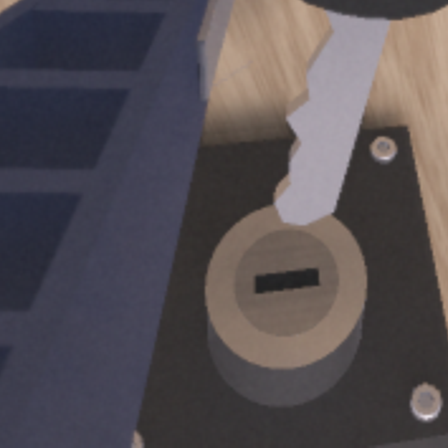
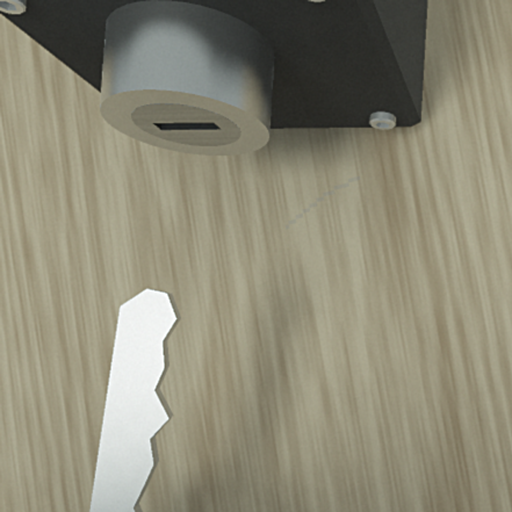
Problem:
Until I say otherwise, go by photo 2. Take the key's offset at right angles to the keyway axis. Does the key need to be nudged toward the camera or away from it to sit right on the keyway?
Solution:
Away from it

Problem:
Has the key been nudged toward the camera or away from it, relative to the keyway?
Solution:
Toward it

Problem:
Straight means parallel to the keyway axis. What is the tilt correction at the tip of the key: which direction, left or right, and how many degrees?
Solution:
Left, 5°

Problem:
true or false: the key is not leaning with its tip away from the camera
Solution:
true

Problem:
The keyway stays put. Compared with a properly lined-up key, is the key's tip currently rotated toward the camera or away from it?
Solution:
The tip is rotated 14° toward the camera.

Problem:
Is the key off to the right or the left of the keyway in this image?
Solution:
The left

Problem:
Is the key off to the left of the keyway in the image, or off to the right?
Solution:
It's off to the left.

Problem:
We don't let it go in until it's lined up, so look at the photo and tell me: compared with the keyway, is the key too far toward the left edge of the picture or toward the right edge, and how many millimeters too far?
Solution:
Toward the left edge, 2.1 mm
